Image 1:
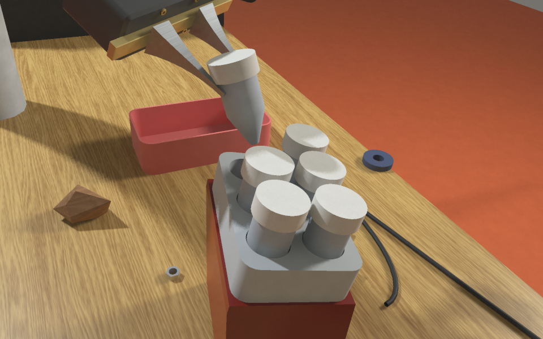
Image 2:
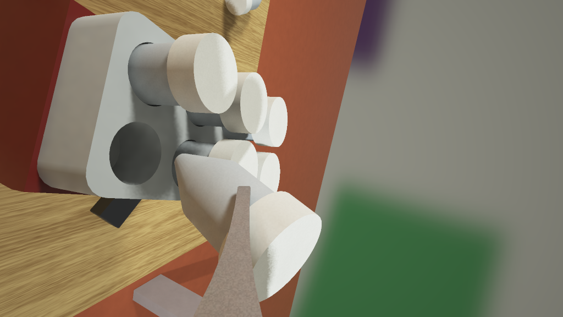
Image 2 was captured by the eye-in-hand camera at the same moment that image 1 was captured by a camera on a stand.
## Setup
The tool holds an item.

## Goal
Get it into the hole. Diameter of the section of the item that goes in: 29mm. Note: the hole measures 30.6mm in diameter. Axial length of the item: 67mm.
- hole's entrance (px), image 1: x=247, y=169
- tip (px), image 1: x=254, y=142
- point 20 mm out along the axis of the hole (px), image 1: x=253, y=148
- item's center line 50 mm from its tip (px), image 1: x=237, y=80
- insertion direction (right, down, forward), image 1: [-0.25, 0.80, 0.54]
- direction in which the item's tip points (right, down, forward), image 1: [0.23, 0.86, 0.46]
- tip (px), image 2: x=181, y=160
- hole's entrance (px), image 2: x=137, y=153
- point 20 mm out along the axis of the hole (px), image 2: x=171, y=157
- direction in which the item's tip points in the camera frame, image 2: [-0.69, -0.47, 0.54]
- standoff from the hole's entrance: 26 mm
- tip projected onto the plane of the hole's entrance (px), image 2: x=138, y=155
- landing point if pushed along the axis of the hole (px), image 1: x=246, y=170

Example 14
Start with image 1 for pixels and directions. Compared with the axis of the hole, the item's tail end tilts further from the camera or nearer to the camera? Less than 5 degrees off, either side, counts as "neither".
neither

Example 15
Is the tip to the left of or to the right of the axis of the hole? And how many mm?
left, 1 mm

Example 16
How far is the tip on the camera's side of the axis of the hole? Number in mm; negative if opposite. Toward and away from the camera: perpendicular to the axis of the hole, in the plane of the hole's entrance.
1

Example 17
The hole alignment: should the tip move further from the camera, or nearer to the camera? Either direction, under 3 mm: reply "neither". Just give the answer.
neither
